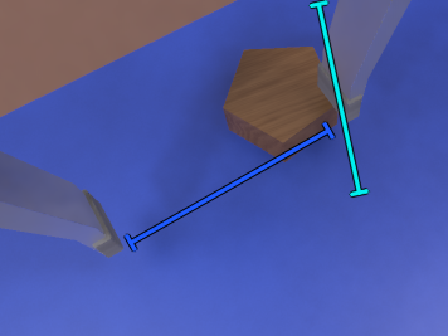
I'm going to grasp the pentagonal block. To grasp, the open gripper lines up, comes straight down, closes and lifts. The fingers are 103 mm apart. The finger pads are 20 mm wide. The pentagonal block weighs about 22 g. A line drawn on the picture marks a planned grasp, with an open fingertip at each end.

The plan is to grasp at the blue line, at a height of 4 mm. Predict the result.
A finger hits the pentagonal block on the way in.
